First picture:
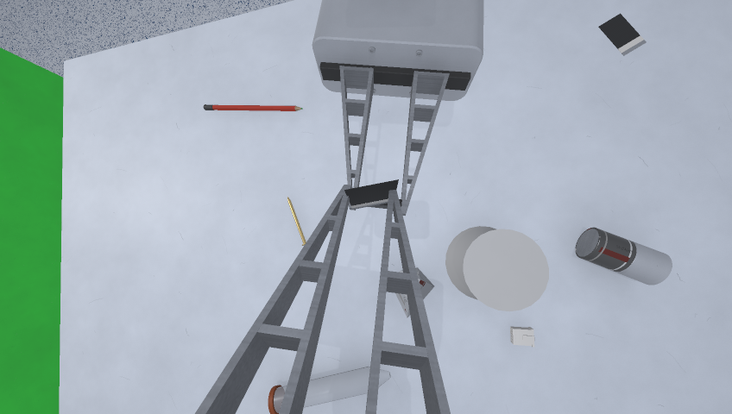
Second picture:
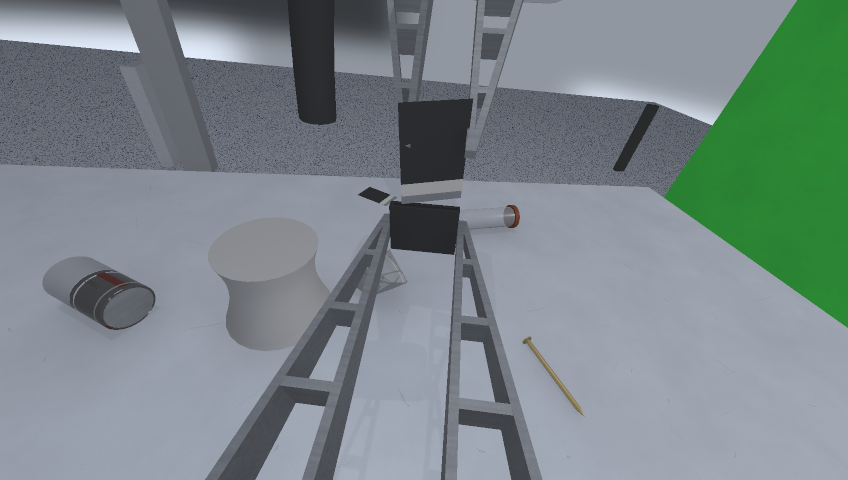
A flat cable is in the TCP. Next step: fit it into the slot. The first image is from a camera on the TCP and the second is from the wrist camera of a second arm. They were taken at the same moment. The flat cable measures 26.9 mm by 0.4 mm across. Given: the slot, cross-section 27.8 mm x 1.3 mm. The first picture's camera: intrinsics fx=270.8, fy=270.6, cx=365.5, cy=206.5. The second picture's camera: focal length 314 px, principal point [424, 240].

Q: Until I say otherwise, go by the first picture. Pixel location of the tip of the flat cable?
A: [373, 205]
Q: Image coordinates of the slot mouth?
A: [377, 200]
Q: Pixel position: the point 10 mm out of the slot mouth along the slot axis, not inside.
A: [377, 197]
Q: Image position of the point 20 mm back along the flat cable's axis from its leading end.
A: [372, 197]
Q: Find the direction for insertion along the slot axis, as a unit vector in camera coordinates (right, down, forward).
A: [0.06, 0.12, 0.99]
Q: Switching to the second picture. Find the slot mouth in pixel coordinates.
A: [424, 205]
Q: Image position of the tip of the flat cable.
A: [431, 200]
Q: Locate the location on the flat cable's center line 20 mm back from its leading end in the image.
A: [433, 160]
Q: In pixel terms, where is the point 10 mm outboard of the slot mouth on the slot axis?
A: [425, 185]
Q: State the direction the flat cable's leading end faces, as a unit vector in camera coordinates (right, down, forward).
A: [-0.02, 0.71, 0.70]
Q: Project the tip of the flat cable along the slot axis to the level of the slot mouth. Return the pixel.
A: [431, 201]
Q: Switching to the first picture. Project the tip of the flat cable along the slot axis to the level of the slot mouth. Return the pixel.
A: [373, 205]
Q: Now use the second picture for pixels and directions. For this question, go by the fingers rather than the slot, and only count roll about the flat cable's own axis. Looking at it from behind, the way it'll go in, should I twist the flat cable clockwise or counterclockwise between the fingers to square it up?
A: clockwise
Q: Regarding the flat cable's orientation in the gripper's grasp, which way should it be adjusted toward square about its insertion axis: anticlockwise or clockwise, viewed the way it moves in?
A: Clockwise
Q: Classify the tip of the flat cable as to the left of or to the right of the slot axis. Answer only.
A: Right
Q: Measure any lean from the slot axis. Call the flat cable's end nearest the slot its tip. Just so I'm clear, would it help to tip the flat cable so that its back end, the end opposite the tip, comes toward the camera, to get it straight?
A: No
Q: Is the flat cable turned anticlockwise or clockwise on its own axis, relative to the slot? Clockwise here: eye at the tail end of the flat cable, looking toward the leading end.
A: Anticlockwise
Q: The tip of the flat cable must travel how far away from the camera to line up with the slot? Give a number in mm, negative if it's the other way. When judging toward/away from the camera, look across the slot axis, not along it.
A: -3.5
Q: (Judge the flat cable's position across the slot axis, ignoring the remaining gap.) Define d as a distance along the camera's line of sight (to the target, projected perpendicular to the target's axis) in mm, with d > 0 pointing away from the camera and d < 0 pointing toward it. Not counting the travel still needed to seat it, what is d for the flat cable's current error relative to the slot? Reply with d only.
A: 3.5
